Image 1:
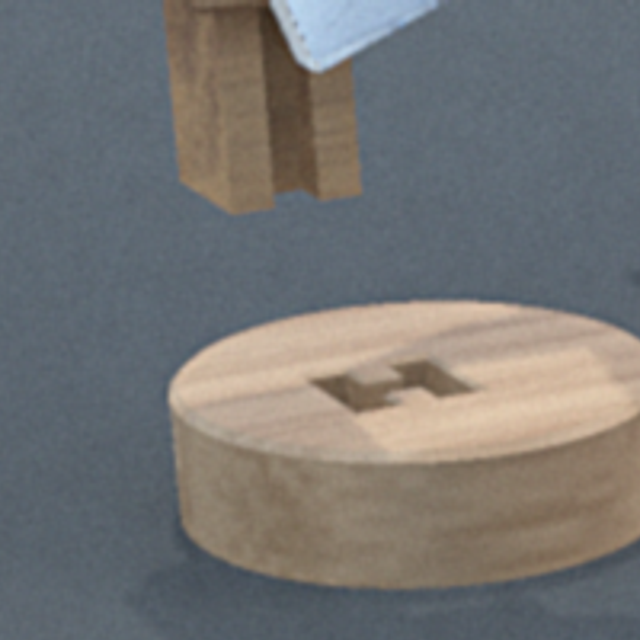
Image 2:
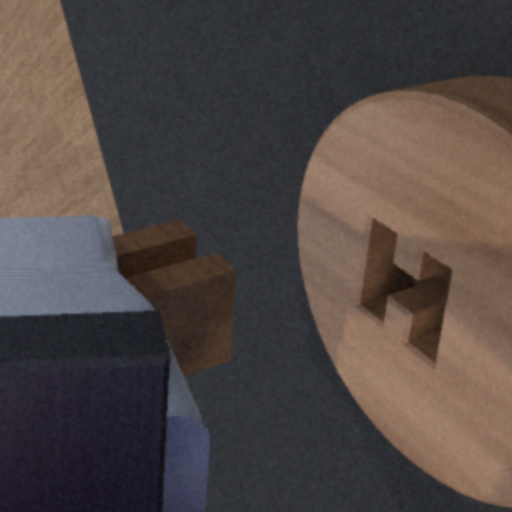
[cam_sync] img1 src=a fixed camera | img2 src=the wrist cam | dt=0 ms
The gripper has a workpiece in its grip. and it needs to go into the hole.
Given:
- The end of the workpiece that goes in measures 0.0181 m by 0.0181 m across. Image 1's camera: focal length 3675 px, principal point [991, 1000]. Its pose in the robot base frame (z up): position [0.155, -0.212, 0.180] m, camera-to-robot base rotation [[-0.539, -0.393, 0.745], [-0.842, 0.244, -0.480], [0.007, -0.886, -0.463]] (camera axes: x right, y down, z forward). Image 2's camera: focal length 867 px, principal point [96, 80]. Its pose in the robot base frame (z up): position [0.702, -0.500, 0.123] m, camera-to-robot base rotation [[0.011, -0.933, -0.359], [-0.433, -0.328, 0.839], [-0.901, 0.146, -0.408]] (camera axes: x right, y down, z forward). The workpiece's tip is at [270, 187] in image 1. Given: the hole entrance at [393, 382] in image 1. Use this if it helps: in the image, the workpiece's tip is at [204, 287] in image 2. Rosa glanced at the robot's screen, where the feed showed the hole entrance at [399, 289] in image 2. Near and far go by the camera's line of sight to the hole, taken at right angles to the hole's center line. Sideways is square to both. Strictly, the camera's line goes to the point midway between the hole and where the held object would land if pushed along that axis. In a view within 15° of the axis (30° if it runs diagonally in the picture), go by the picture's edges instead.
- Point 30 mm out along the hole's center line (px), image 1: [377, 168]
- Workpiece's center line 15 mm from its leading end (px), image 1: [260, 75]
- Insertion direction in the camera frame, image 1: [-0.01, 0.89, 0.46]
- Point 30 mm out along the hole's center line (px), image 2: [257, 334]
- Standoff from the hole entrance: 29.9 mm
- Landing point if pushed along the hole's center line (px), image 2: [337, 249]
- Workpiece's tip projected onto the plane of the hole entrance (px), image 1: [288, 403]
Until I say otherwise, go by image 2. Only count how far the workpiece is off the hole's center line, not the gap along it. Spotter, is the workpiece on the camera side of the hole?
No
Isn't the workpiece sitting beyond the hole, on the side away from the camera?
Yes
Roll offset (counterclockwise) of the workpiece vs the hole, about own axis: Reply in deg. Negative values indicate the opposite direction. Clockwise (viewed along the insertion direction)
0.0
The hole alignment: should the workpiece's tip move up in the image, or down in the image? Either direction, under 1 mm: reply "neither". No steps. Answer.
Down
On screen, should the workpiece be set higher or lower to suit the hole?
lower
